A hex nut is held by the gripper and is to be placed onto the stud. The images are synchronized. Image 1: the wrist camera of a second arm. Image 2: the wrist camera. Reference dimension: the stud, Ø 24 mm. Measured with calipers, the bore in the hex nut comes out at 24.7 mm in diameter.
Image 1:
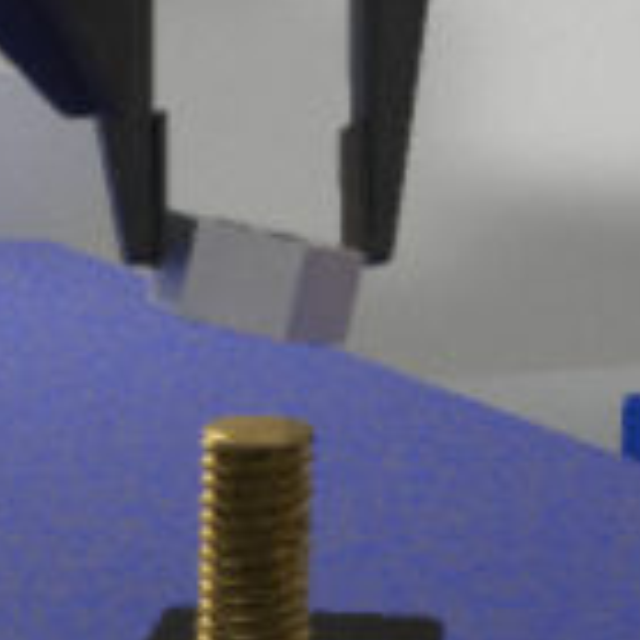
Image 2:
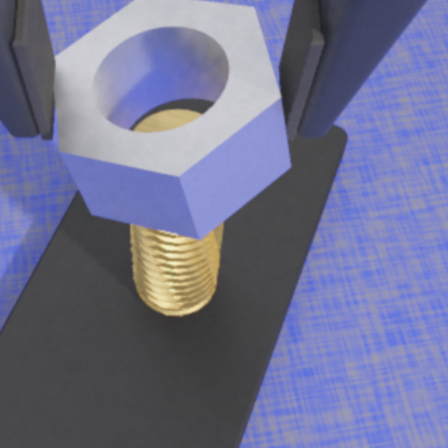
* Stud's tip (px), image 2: x=177, y=147
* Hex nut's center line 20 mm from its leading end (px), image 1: x=265, y=233
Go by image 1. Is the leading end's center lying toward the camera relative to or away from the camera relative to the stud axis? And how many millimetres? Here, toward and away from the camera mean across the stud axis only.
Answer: Away, 14.2 mm
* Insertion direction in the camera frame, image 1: [-0.04, 1.00, 0.08]
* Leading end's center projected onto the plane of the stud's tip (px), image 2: x=180, y=201
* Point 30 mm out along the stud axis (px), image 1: x=263, y=283
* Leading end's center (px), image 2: x=181, y=146
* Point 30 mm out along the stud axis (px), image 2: x=179, y=54
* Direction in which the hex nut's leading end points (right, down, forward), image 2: [0.21, 0.54, 0.82]
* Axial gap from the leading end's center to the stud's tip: 19.7 mm
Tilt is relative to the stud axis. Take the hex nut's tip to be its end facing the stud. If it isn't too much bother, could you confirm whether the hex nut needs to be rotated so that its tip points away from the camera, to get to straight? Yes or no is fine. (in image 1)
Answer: Yes
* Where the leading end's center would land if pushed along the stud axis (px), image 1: x=242, y=411
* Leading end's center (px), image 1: x=244, y=322
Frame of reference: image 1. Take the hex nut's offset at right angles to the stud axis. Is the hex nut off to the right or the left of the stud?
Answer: It's off to the left.
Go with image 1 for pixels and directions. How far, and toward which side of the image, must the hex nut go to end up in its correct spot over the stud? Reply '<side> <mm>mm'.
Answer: right 3.7mm
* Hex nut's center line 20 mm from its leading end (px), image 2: x=160, y=78
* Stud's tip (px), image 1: x=259, y=426
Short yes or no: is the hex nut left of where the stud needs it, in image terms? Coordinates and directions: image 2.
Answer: No
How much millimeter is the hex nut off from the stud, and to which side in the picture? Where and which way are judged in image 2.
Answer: 0.8 mm to the right
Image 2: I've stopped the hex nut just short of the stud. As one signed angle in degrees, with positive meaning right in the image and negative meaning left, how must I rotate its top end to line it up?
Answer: 11.6°
